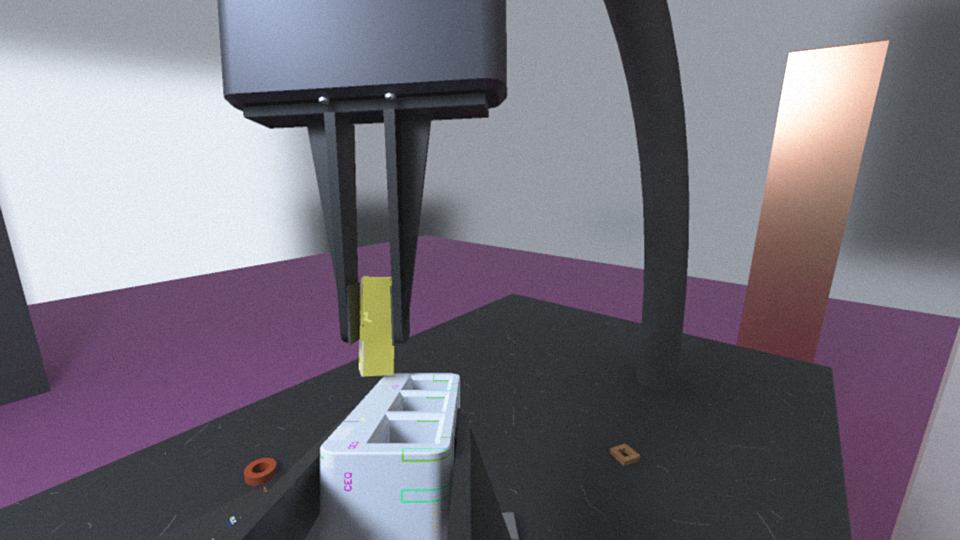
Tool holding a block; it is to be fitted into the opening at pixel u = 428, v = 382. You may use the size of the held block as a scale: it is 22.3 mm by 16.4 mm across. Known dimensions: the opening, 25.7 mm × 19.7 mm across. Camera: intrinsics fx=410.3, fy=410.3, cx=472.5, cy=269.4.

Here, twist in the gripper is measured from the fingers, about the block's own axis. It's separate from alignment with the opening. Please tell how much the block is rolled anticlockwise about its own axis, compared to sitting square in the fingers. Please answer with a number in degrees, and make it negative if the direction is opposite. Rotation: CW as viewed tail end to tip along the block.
25
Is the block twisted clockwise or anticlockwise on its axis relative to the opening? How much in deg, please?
Anticlockwise, 19°
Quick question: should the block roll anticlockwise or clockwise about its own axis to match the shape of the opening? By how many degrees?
Clockwise, 19°
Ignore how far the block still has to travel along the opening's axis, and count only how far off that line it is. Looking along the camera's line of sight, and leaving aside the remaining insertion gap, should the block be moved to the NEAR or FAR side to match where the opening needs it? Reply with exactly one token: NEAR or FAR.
NEAR
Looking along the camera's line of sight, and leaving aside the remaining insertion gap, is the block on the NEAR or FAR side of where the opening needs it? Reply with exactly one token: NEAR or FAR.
FAR
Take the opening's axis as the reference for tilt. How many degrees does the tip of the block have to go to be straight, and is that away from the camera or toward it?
3°, away from the camera
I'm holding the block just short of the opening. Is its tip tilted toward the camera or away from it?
Toward the camera.
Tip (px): [375, 372]
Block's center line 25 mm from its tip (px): [376, 326]
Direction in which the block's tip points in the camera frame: [0.00, 1.00, -0.07]
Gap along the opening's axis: 2 mm
